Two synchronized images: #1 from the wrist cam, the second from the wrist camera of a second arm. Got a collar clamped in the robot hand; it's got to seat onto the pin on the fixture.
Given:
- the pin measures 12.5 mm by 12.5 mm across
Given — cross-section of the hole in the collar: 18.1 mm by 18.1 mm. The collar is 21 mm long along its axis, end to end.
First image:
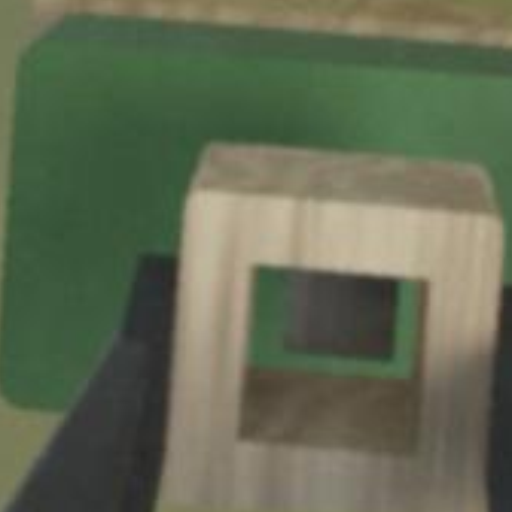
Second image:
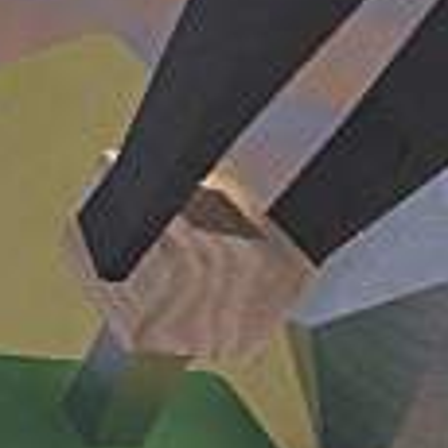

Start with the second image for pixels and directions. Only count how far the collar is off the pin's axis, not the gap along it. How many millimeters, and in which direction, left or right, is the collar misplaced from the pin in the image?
2 mm, left
